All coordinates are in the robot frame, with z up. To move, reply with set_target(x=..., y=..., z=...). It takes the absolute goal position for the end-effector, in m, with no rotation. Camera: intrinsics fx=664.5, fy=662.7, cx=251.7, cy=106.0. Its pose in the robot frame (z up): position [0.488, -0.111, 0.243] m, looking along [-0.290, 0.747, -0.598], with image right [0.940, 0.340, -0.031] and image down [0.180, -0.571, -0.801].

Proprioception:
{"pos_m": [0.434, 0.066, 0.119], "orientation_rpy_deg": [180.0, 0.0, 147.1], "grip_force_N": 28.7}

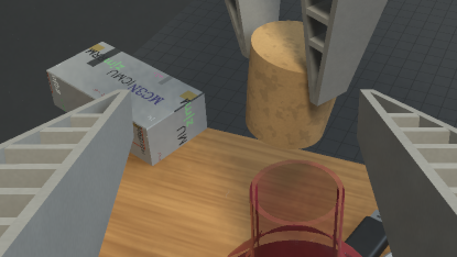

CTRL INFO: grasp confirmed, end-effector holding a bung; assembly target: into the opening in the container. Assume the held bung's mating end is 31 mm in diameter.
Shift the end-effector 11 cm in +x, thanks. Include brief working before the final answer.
Now at [0.434, 0.066, 0.119]
Move by [0.110, 0.000, 0.000]
x: 0.434 + 0.110 = 0.544
y: 0.066 + 0.000 = 0.066
z: 0.119 + 0.000 = 0.119
=> set_target(x=0.544, y=0.066, z=0.119)

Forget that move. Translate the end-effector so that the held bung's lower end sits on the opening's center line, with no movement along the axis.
set_target(x=0.440, y=0.063, z=0.119)

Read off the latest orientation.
[180.0, 0.0, 147.1]
